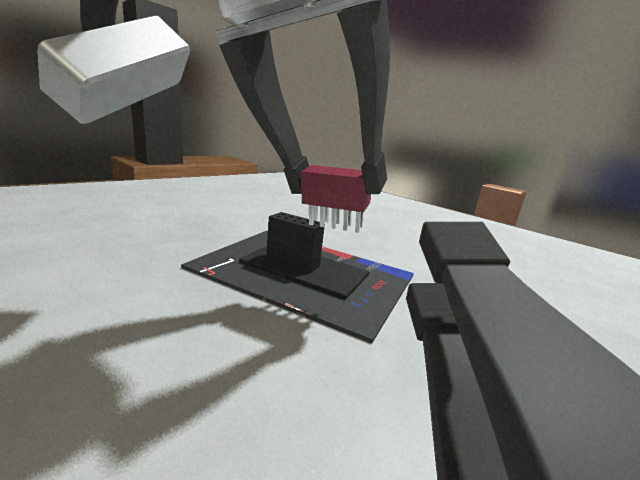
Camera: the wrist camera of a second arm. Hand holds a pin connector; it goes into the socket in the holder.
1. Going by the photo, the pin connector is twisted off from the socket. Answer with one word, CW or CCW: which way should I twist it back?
CW
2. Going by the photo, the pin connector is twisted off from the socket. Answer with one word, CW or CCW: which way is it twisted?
CCW
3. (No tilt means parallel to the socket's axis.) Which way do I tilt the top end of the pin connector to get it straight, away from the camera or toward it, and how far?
Away from the camera, 7.3 degrees
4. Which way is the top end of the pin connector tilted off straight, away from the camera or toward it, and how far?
Toward the camera, 7.3 degrees
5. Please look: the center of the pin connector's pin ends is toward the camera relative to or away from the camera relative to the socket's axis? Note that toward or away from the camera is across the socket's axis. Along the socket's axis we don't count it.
toward
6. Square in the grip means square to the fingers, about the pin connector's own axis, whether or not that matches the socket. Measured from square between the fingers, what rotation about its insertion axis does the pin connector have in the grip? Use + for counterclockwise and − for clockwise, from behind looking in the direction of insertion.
4.9°
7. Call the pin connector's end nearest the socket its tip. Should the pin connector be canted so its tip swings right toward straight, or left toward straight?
Left
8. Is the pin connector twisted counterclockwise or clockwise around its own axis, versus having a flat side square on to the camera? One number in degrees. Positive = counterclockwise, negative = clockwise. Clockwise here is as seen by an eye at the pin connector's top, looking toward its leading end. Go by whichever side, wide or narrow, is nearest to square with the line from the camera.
-18.3
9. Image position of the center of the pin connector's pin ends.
[335, 225]
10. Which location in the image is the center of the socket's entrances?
[296, 219]
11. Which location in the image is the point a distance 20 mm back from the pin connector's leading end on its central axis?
[336, 197]
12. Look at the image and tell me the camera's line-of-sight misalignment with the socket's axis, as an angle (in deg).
72.9°
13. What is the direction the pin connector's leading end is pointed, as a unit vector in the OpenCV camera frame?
[0.00, 0.89, 0.46]
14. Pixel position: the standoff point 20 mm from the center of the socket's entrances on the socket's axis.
[298, 195]
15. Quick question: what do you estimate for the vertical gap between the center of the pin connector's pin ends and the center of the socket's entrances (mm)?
13.5 mm
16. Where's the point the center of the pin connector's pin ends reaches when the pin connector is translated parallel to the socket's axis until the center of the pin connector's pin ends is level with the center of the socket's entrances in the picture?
[333, 244]
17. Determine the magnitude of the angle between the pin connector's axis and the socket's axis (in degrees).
9.6°
